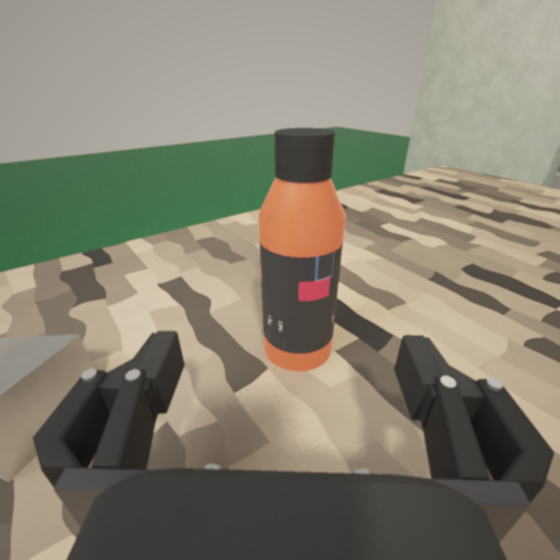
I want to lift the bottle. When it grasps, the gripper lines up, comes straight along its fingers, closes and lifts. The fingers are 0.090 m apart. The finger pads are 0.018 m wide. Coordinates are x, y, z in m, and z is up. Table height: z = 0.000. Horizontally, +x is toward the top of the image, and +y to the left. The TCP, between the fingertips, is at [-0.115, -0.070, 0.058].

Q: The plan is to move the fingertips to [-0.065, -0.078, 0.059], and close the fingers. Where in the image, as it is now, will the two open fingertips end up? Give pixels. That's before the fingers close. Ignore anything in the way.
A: [219, 283] and [384, 285]

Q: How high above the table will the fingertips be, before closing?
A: 0.059 m

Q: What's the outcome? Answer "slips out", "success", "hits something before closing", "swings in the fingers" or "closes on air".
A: slips out
